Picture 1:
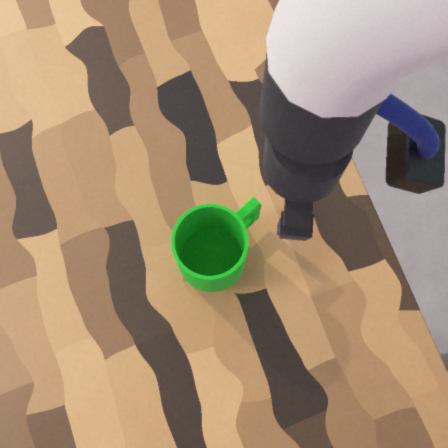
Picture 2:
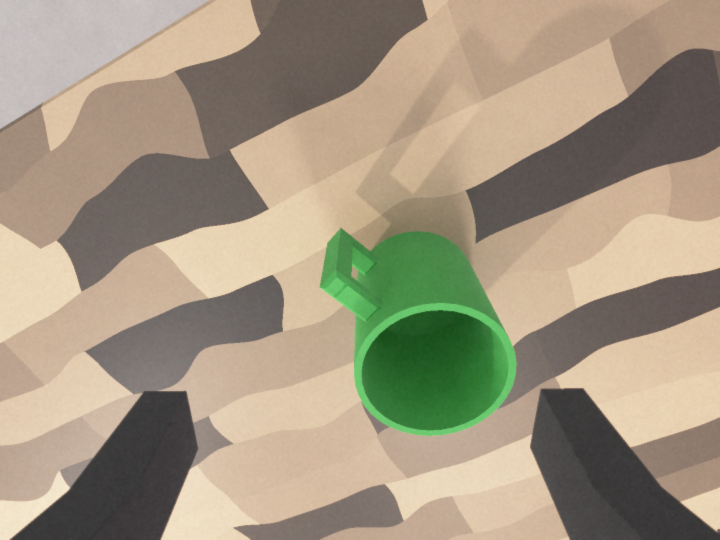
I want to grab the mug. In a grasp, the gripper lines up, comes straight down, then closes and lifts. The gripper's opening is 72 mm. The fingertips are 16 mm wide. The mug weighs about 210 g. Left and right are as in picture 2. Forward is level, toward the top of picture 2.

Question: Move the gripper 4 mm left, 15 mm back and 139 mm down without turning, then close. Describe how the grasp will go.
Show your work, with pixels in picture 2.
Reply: Open fingertips: [280, 244] and [426, 243]
Their height above the table: 53 mm
Way in: clear.
The fingers overlap it by 24 mm from their tips.
They only catch its edge, so the first finger pushes it aside.
Answer: A finger catches its edge, and pushes it aside.
